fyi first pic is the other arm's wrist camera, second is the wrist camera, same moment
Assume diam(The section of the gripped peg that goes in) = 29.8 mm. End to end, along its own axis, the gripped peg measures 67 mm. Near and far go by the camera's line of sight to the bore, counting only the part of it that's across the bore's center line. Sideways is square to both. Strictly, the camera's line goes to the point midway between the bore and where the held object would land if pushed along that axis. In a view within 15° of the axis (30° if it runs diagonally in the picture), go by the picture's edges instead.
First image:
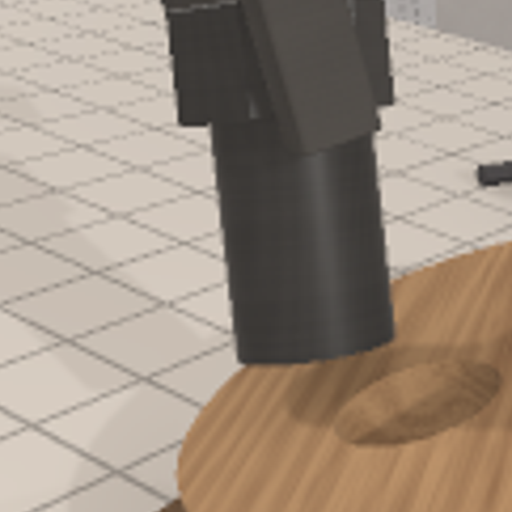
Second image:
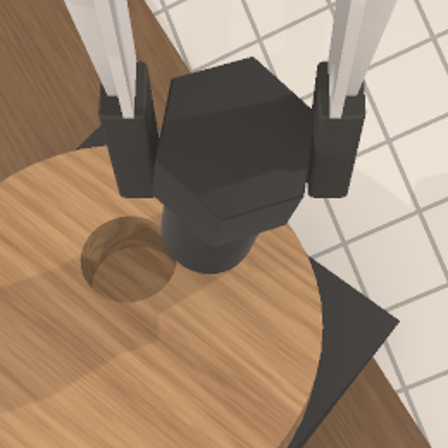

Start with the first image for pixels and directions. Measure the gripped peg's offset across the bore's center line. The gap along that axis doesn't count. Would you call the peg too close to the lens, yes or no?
No
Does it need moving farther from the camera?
No.
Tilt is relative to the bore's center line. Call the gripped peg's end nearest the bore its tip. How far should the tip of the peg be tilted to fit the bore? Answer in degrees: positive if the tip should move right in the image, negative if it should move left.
+10°
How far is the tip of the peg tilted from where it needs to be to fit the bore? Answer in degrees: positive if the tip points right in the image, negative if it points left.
-10°
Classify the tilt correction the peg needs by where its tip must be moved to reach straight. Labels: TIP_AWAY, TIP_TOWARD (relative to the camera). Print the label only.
TIP_AWAY
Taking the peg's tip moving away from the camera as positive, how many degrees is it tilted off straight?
-12°
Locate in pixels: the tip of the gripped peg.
(317, 347)
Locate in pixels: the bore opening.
(418, 401)
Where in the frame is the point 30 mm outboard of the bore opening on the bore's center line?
(376, 253)
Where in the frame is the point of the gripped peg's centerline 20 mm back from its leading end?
(306, 246)
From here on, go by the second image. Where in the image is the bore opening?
(128, 258)
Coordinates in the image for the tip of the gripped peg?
(208, 227)
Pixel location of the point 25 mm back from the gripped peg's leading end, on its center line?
(217, 200)
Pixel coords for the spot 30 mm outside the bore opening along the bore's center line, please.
(114, 207)
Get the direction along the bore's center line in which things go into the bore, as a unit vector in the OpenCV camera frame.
[0.00, 0.30, 0.95]
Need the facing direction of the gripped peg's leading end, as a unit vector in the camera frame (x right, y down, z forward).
[-0.14, 0.08, 0.99]
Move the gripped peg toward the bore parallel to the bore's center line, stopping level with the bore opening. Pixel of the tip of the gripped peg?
(209, 239)
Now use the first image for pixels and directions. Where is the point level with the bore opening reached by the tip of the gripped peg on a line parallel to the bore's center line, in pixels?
(327, 380)
